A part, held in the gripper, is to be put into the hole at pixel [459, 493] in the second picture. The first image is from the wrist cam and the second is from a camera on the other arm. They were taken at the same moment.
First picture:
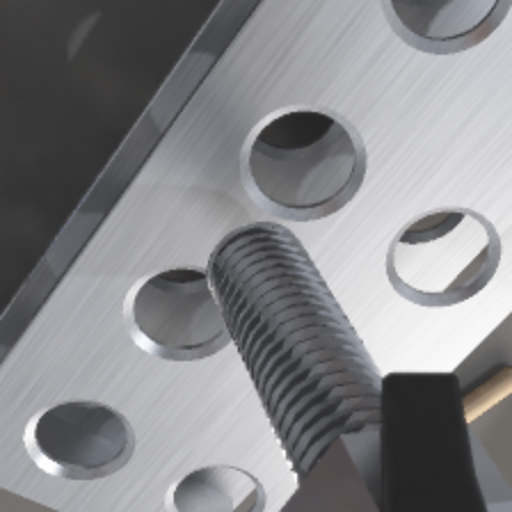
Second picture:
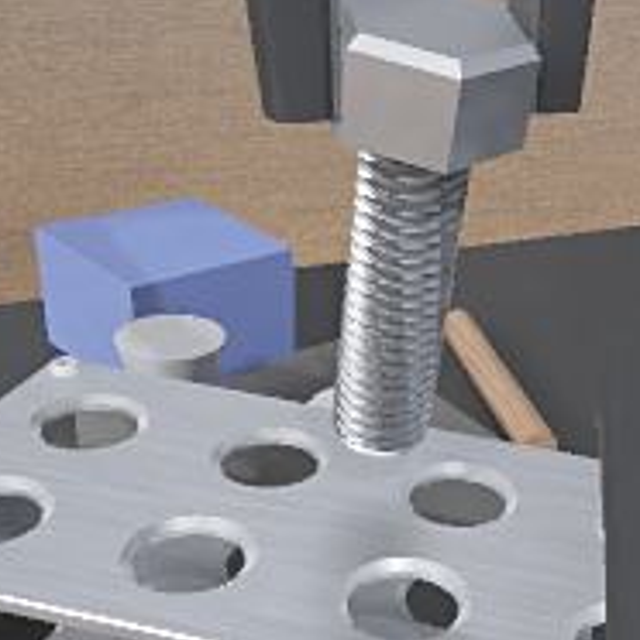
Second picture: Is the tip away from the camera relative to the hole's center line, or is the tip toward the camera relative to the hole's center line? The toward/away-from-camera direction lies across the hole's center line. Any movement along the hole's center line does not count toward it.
away

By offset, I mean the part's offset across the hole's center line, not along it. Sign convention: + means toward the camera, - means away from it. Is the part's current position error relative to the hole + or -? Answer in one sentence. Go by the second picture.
The error is -.

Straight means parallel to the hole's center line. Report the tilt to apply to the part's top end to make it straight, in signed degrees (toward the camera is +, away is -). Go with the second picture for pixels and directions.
-11°

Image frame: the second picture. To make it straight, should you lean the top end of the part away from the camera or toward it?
away
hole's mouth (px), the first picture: (303, 165)
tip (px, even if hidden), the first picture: (255, 265)
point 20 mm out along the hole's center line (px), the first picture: (314, 216)
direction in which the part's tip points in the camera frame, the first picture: [-0.32, -0.59, 0.74]
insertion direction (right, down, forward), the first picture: [-0.12, -0.62, 0.77]
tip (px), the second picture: (379, 427)
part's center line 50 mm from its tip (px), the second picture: (407, 219)
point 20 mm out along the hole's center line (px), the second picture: (465, 410)
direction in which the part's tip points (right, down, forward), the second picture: [-0.19, 0.75, 0.63]
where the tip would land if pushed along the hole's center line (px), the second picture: (378, 478)
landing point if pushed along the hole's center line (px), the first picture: (252, 232)

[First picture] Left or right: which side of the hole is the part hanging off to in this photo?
left

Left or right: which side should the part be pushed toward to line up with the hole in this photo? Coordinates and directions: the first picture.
right
